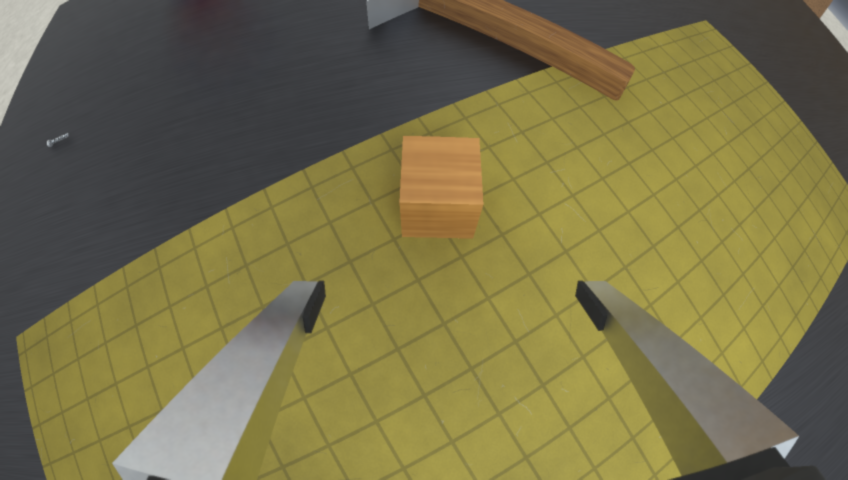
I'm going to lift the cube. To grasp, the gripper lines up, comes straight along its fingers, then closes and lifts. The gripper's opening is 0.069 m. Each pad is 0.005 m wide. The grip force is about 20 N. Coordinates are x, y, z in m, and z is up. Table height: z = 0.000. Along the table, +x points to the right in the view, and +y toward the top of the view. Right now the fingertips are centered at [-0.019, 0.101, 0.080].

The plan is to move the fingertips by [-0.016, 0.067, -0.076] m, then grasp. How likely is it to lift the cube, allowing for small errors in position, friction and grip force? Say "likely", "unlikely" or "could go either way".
could go either way

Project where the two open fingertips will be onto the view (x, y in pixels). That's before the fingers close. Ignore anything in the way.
[335, 203] and [473, 204]

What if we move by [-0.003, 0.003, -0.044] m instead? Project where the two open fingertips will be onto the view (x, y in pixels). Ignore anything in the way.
[341, 315] and [526, 314]

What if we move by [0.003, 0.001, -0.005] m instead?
[340, 290] and [580, 290]

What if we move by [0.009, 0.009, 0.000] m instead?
[359, 257] and [599, 257]

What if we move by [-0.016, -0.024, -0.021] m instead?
[285, 381] and [510, 384]

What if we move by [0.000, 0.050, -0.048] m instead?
[358, 207] and [521, 208]

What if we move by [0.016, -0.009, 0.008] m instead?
[381, 314] and [642, 308]

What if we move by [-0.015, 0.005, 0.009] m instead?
[263, 257] and [529, 259]
